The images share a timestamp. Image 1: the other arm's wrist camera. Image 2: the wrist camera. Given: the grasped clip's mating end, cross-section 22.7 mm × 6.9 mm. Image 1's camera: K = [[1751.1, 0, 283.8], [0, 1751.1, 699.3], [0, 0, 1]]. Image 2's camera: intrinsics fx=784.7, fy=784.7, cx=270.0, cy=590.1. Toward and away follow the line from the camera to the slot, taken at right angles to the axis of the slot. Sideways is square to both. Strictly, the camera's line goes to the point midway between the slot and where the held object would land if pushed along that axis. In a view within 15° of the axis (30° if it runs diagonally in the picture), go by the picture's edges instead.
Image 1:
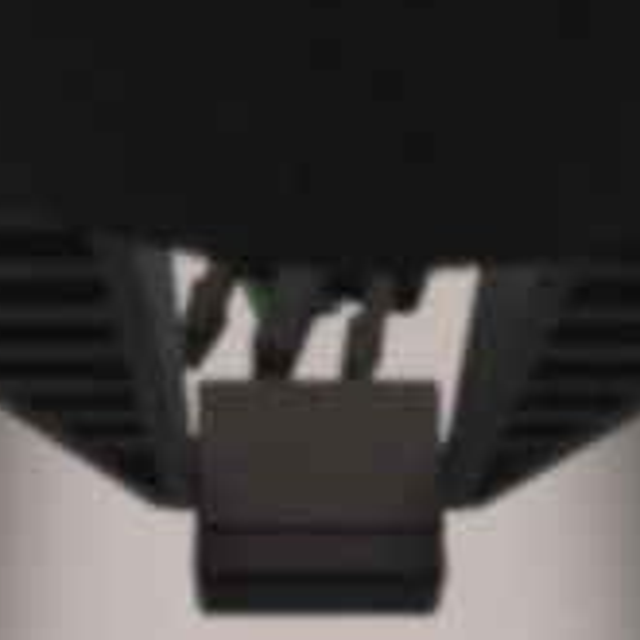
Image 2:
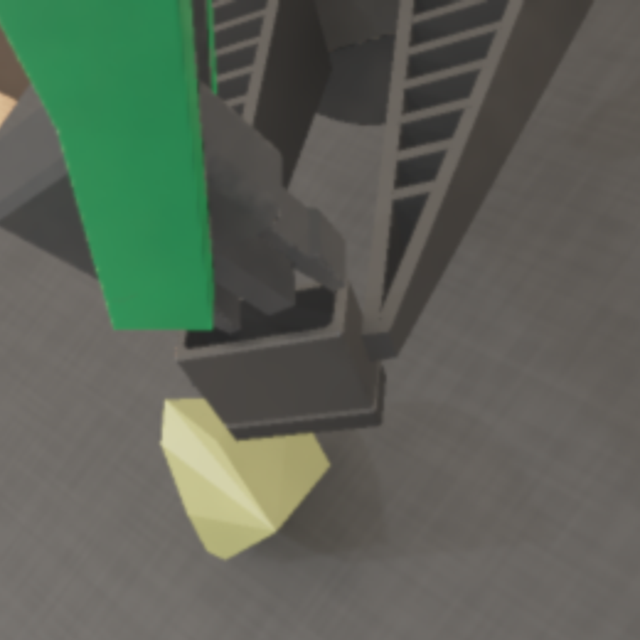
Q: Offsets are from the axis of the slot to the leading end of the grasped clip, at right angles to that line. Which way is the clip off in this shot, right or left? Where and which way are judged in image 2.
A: It's off to the right.
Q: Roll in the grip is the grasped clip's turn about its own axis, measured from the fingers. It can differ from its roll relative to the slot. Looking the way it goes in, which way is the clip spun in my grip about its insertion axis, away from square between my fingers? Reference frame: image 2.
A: Clockwise
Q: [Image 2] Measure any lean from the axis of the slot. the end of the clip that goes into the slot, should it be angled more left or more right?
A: left
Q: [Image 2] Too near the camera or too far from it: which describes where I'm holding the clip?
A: Too near the camera.
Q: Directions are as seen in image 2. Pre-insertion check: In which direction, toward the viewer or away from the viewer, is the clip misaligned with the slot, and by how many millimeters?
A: Toward the viewer, 2 mm
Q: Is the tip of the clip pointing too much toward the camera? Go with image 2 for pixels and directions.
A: No
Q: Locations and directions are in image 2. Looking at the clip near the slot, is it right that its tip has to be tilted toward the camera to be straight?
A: Yes
